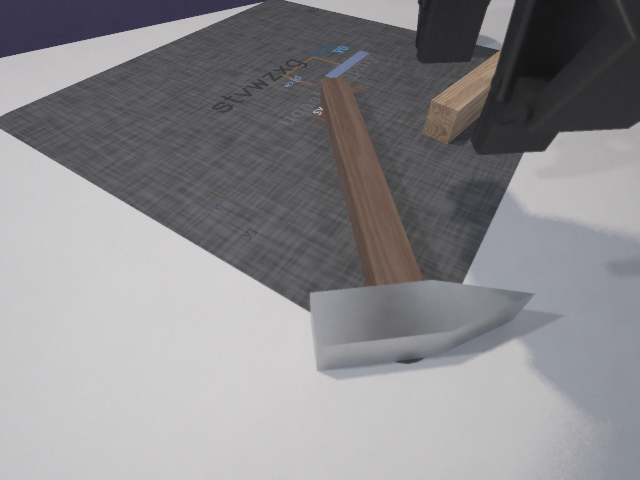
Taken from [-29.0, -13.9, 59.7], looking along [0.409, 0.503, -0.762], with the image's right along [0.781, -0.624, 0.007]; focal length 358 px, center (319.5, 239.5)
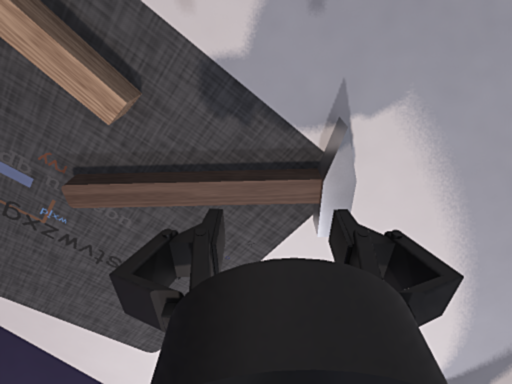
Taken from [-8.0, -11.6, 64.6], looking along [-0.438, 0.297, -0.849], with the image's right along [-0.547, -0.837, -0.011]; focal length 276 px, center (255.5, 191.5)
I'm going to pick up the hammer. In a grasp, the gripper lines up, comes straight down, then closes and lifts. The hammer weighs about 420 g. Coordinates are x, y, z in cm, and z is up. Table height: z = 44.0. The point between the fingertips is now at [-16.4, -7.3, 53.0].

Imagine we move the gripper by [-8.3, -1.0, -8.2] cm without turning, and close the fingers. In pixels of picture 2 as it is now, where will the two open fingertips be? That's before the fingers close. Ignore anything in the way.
[297, 224] and [359, 224]

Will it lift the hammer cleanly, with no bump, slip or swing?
Yes.

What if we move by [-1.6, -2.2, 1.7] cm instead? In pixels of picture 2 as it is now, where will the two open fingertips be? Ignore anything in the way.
[275, 248] and [392, 249]

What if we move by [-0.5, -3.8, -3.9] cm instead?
[284, 165] and [375, 165]

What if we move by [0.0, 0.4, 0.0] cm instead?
[218, 228] and [323, 228]

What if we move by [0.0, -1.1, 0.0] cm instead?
[241, 215] and [350, 216]

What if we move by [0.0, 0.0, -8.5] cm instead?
[235, 157] and [307, 158]

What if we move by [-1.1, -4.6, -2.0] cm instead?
[305, 181] and [406, 181]

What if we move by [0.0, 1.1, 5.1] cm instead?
[188, 317] and [333, 319]
